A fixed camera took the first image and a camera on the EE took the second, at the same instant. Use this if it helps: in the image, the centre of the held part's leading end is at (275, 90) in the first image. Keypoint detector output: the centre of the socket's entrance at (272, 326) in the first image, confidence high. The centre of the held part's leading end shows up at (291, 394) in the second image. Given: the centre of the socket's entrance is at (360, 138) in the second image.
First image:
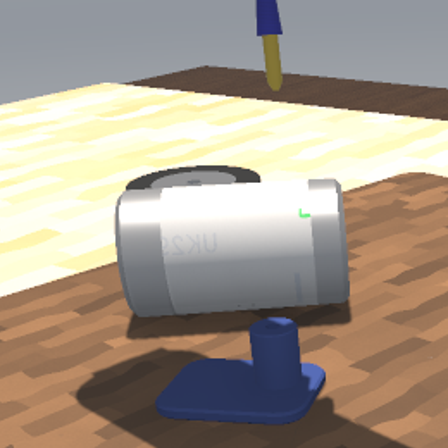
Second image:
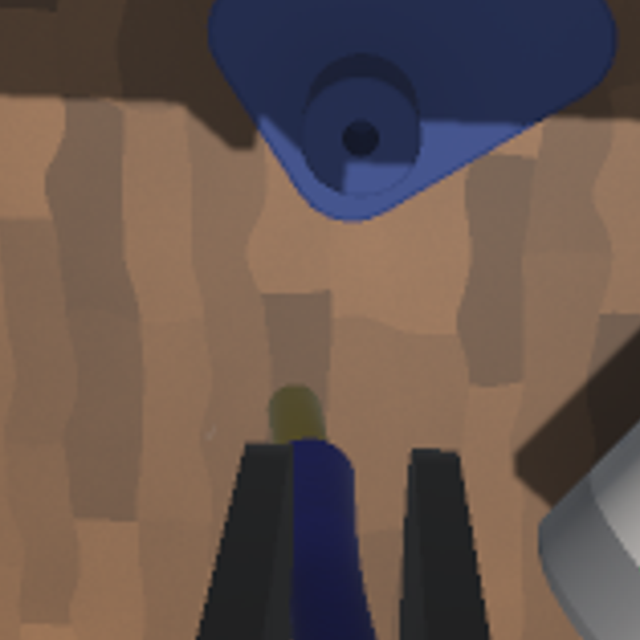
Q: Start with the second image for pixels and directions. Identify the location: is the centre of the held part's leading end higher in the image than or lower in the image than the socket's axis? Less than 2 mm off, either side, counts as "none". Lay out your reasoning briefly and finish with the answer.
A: Tip at (291, 394), socket at (360, 138)
Gap along the axis ≈ 65.1 mm
Pushed straight in, it lands at (320, 188)
Its miss has a component of 49.5 px down in the image
Scale that way ≈ 8.6 px/mm
Offset = 49.5 / 8.6 = 5.8 mm
Final answer: lower
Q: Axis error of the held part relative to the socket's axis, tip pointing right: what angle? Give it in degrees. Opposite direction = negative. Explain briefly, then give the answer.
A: Tip at (291, 394)
30 mm back along its center line: (330, 619)
If it were straight, that would be at (265, 581)
The difference has a component of 63.5 px right
At about 17.11 px/mm, that's 63.5 / 17.11 = 3.7 mm
Its rear end leans asin(3.7 / 30) = 7° that way, so its tip points left
Final answer: -7
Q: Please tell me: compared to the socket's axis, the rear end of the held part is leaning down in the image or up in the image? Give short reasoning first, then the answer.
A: Tip at (291, 394)
30 mm back along its center line: (330, 619)
If it were straight, that would be at (265, 581)
The difference has a component of 41.5 px down in the image
At about 15.34 px/mm, that's 41.5 / 15.34 = 2.7 mm
Its rear end leans asin(2.7 / 30) = 5° that way, so its tip points up in the image
Final answer: down
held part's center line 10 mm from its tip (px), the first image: (271, 49)
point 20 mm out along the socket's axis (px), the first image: (265, 259)
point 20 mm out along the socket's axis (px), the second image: (358, 180)
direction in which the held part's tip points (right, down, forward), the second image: [-0.13, -0.38, 0.92]
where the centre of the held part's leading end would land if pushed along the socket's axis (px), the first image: (298, 323)
